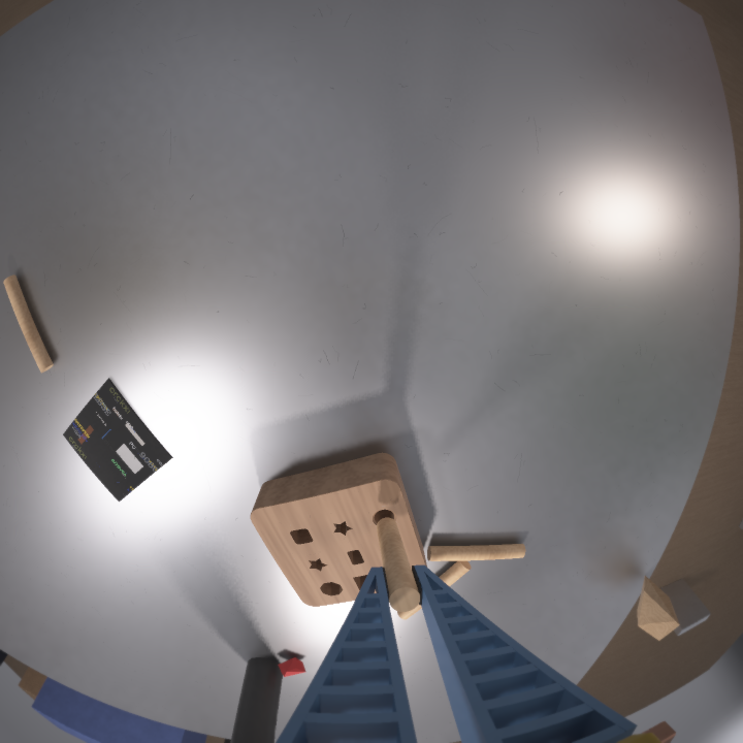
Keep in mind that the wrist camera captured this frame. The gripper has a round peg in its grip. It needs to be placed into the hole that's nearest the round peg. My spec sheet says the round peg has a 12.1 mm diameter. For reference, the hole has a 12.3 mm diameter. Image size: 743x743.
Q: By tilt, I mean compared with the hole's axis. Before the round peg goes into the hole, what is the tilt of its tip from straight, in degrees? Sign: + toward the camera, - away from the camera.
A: -18.7°

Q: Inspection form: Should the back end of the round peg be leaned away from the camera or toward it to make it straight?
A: The back end should be leaned 18.7° away from the camera.

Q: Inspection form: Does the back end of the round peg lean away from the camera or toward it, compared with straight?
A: The back end leans 18.7° toward the camera.

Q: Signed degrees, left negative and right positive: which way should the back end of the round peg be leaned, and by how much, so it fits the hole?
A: -2.8°

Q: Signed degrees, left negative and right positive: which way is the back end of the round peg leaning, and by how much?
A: +2.8°

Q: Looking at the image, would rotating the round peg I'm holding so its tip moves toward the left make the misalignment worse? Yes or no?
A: Yes
